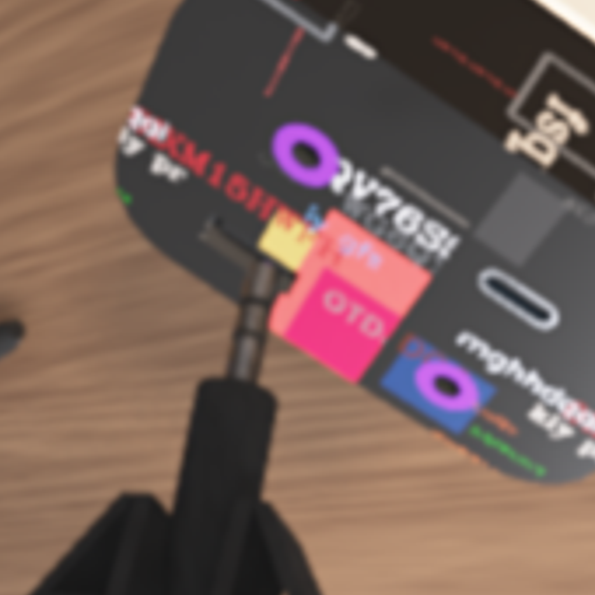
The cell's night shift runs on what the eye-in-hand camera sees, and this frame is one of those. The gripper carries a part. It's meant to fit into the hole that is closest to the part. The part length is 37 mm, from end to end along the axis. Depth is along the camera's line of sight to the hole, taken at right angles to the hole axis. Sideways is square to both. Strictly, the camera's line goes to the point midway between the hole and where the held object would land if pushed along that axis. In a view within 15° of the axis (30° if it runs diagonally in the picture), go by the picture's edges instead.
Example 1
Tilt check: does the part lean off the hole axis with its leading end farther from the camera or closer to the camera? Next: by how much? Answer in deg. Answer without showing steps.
8° closer
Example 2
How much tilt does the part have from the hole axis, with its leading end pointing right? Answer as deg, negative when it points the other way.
-20
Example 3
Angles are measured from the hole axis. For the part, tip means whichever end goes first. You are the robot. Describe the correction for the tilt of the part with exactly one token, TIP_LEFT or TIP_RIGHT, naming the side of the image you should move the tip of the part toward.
TIP_RIGHT
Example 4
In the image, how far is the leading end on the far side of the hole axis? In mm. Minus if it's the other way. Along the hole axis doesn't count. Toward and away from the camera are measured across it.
0.5
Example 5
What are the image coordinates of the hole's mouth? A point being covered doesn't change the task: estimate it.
(306, 155)
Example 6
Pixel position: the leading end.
(265, 267)
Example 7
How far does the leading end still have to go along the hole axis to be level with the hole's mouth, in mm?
14.7 mm
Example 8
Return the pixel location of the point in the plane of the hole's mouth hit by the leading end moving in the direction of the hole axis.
(329, 177)
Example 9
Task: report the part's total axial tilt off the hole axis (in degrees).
21
